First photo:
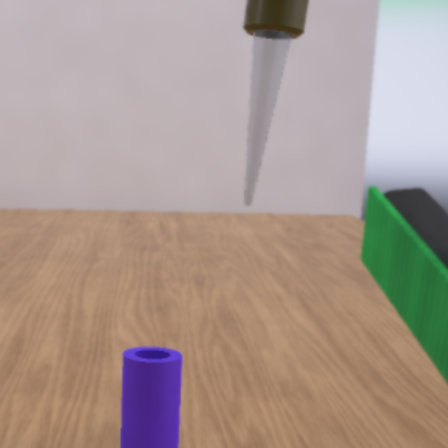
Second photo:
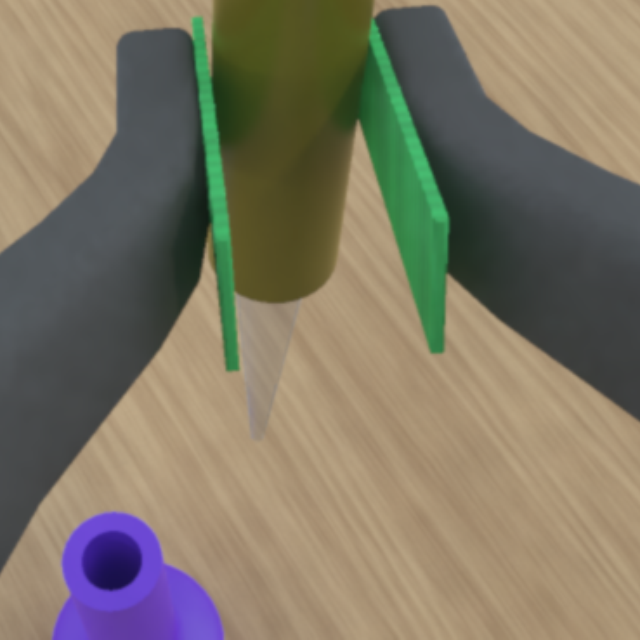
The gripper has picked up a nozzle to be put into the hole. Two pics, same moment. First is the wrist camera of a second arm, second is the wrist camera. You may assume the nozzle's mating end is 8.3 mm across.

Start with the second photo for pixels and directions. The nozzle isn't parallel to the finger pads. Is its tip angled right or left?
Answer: Left

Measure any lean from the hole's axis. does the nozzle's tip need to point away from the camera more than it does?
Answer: yes

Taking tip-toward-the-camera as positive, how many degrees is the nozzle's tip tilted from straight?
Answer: 6 degrees

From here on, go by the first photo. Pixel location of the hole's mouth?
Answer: (152, 354)

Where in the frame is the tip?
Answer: (247, 205)

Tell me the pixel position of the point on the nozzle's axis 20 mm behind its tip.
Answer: (260, 115)

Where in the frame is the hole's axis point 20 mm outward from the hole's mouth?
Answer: (155, 275)

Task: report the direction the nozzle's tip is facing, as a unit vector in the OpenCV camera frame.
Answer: [-0.11, 0.98, 0.17]

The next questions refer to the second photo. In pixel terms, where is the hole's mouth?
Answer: (112, 560)

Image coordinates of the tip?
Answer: (257, 435)

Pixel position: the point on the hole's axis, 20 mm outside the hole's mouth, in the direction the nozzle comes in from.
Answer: (97, 512)

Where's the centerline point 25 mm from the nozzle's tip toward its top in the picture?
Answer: (266, 323)

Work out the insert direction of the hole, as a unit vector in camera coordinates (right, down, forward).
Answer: [0.05, 0.54, 0.84]

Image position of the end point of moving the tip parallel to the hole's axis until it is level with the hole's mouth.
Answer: (259, 538)

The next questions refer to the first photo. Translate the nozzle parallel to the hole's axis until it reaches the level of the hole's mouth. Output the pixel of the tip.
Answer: (238, 366)

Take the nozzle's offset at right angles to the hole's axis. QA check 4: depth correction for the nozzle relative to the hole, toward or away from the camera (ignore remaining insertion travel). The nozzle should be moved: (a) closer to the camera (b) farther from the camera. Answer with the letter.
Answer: b

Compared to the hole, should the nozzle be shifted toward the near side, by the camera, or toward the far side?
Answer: Toward the far side, 7.0 mm.
